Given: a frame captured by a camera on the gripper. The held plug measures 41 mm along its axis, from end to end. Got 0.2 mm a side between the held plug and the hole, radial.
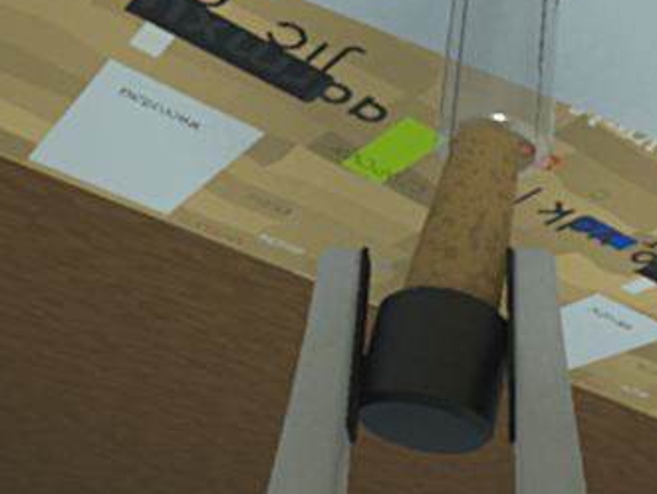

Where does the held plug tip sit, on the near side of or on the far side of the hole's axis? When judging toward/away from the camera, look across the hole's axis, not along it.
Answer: near side
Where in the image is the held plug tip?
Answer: (486, 149)
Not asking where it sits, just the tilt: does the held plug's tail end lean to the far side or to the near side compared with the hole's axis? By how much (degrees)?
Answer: 3° to the near side
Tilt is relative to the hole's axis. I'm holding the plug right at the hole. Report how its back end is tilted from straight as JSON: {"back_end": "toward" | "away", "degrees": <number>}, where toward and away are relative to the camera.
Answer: {"back_end": "toward", "degrees": 3}
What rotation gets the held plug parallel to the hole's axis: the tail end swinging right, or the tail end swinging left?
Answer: right
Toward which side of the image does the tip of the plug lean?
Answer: Right
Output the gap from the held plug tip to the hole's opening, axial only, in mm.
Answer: 4
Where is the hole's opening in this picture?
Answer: (492, 152)
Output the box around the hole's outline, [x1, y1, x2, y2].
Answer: [448, 126, 535, 176]
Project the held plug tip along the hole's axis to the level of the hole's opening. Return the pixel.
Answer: (488, 127)
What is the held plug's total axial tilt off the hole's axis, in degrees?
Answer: 7
